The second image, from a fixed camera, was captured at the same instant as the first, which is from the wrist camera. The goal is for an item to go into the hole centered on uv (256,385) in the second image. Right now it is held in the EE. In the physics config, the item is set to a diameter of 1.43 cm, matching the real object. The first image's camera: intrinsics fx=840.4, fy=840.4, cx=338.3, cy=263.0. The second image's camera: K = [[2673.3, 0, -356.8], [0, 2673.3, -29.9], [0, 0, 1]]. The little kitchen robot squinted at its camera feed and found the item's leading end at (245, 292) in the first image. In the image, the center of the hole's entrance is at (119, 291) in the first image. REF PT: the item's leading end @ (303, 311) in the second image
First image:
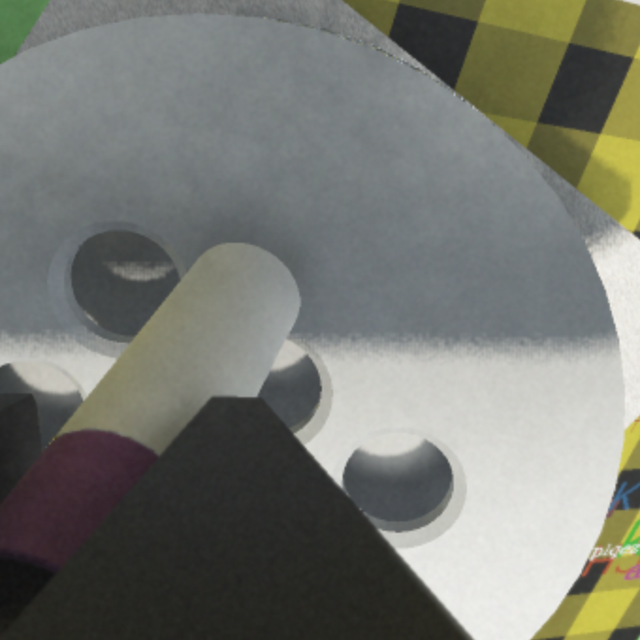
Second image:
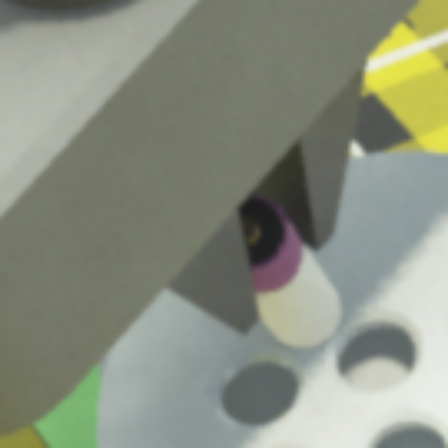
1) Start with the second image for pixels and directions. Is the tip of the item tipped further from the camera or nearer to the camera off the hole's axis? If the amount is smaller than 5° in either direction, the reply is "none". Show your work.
Tip at (303, 311)
50 mm back along its center line: (246, 232)
If it were straight, that would be at (233, 164)
The difference has a component of 60.5 px nearer to the camera
At about 4.53 px/mm, that's 60.5 / 4.53 = 13.4 mm
Its tail end leans asin(13.4 / 50) = 16° that way, so its tip points further from the camera
Answer: further
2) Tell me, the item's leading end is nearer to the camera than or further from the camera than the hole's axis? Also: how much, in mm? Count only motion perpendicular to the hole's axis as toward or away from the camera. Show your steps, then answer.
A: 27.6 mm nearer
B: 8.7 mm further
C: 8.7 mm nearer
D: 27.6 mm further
The second image: tip at (303, 311), hole at (256, 385)
The first image: tip at (245, 292), hole at (119, 291)
Let g be the gap along the axis, d the offset away from the second image's camera, and s the offset to the right in the second image
s ≈ 14.3 mm
In the second image it looks 8.7 mm out along the axis: 0.56 g + 0.83 d - 0.02 s = 8.7
In the first image it looks -10.0 mm out along the axis: 0.41 g - 0.88 d - 0.25 s = -10.0
Solving: g = 3.1 mm, d = 8.7 mm
Answer: B
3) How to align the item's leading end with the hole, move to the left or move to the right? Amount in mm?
left, 14.3 mm
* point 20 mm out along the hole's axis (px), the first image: (65, 348)
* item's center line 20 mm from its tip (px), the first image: (184, 386)
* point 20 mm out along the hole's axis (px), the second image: (227, 331)
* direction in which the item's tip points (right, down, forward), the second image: [0.41, 0.39, 0.83]
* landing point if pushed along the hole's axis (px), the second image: (307, 320)
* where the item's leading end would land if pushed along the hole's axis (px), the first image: (248, 285)
